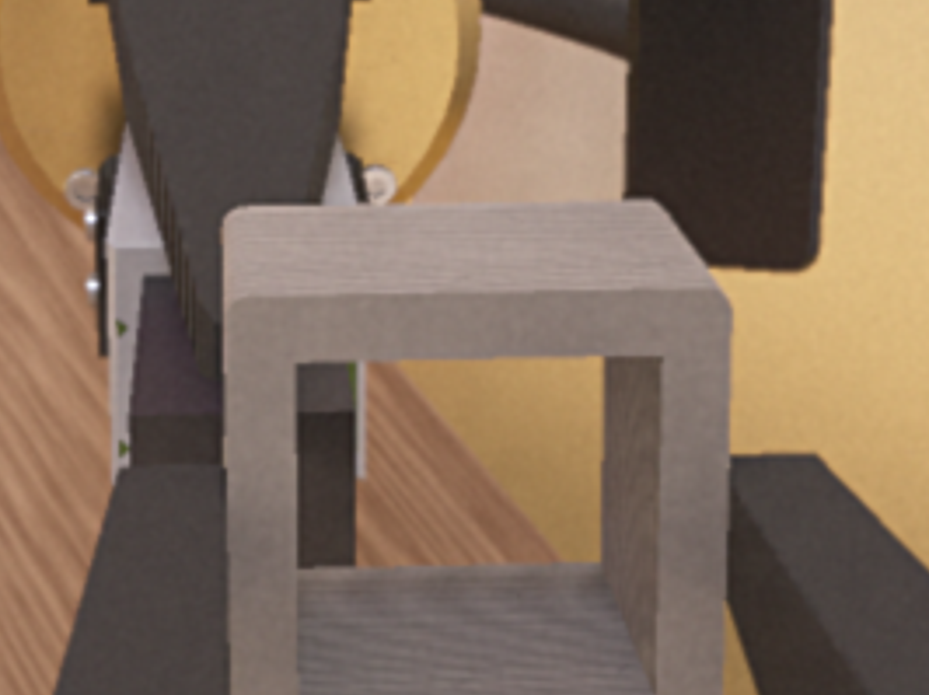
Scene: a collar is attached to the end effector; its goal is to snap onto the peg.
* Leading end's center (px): (444, 415)
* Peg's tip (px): (243, 521)
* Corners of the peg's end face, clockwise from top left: (127, 415), (355, 410), (356, 625), (132, 630)
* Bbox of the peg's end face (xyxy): [127, 410, 356, 630]
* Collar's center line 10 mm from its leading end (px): (461, 473)
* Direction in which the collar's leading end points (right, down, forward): [-0.04, -0.19, 0.98]
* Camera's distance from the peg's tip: 16.5 cm
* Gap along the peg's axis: 12.8 mm
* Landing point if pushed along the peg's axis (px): (425, 353)

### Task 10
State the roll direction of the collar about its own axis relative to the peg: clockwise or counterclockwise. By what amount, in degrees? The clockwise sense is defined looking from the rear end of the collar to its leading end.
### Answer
0°

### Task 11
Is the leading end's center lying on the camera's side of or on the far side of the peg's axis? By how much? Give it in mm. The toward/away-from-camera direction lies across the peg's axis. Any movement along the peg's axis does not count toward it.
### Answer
9.5 mm to the camera's side

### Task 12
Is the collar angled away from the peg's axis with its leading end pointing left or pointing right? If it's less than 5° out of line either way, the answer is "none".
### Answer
none

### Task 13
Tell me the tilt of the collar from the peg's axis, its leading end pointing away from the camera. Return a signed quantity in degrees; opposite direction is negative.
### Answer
-1
